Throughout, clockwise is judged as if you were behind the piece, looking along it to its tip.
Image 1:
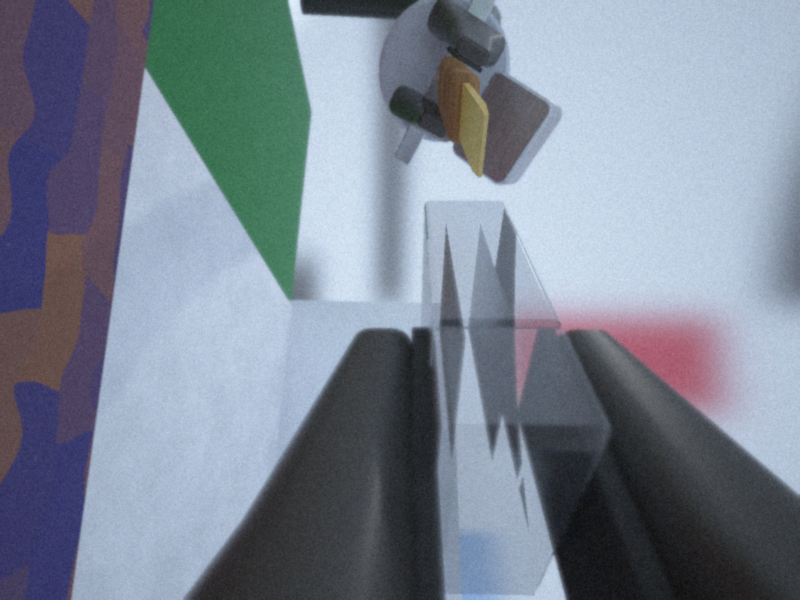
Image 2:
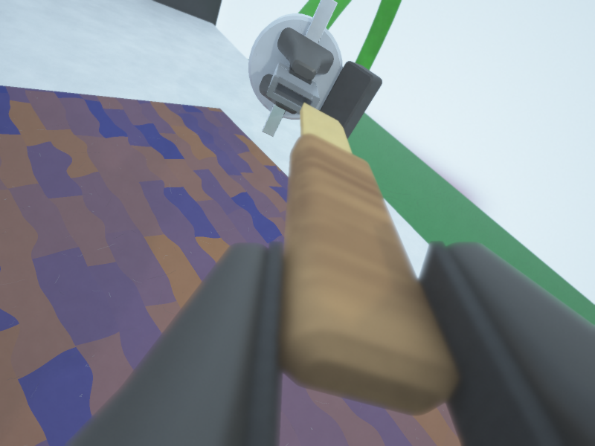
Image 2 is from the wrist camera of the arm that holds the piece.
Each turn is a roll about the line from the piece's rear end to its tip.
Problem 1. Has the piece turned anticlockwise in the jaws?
no
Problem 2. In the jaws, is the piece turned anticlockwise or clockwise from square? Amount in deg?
clockwise, 28 degrees
